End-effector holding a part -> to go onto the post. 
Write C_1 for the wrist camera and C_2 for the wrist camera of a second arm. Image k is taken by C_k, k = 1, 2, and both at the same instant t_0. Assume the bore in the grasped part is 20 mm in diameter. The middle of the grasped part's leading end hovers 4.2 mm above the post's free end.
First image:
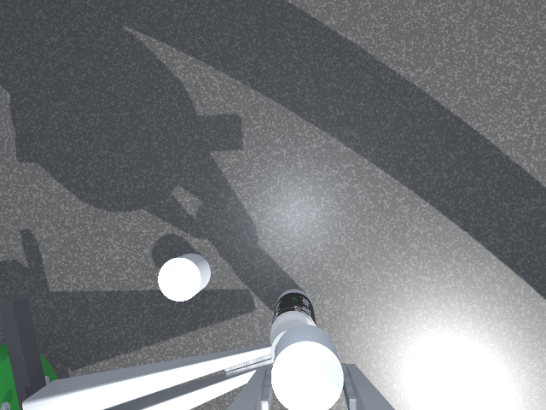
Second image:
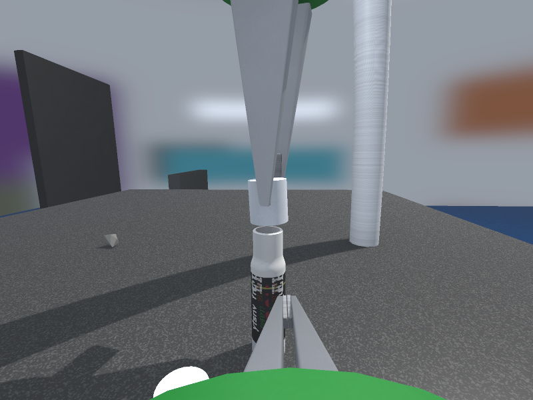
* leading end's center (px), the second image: (269, 221)
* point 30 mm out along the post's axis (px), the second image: (267, 182)
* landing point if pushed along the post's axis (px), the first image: (305, 351)
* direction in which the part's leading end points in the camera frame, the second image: [0.05, 0.99, 0.16]
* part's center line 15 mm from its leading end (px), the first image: (306, 366)
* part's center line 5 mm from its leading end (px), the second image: (268, 213)
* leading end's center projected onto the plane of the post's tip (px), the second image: (269, 227)
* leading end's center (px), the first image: (305, 355)
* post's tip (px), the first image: (293, 352)

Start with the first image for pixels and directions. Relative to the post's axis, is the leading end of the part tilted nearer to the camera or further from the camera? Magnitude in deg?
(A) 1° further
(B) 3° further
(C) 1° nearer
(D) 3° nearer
B
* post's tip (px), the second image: (267, 229)

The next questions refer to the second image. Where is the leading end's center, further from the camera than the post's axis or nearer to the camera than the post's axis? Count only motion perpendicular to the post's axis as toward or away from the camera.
further

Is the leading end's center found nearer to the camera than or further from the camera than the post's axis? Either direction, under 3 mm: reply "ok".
further
